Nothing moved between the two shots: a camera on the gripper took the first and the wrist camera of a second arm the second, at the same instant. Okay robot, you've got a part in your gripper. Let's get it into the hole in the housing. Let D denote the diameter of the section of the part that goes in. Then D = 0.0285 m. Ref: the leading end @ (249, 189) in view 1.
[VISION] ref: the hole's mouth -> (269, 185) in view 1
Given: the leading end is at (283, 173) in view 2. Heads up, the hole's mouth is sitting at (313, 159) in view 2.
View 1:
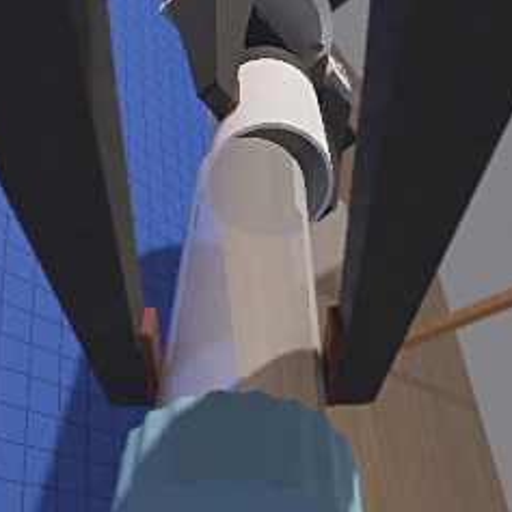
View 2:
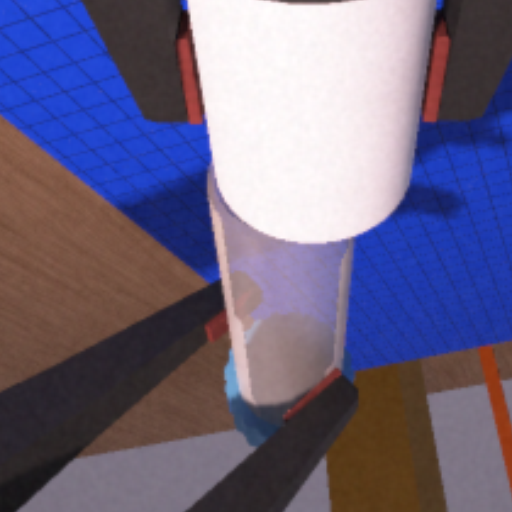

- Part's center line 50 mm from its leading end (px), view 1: (244, 310)
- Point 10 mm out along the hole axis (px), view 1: (270, 204)
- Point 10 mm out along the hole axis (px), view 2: (313, 193)
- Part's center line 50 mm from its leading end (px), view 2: (287, 303)
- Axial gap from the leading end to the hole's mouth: 7 mm
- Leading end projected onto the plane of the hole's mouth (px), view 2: (282, 149)
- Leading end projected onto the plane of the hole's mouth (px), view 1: (249, 177)
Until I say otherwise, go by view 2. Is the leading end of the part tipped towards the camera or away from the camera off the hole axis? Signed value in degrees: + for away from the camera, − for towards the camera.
-1
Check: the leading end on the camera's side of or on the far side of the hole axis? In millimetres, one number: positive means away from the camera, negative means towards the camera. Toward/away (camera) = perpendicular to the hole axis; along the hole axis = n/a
+2
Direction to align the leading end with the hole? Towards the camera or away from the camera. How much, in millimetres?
Towards, 2 mm
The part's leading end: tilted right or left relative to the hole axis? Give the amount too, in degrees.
Right, 1°
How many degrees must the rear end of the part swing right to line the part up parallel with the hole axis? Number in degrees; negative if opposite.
+1
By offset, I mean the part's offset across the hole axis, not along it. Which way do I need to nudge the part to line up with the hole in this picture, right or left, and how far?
Right, 5 mm
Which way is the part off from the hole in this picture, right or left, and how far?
Left, 5 mm
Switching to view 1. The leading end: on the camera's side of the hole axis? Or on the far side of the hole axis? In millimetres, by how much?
Camera's side, 3 mm
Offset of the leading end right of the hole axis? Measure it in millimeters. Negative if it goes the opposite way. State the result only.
-5
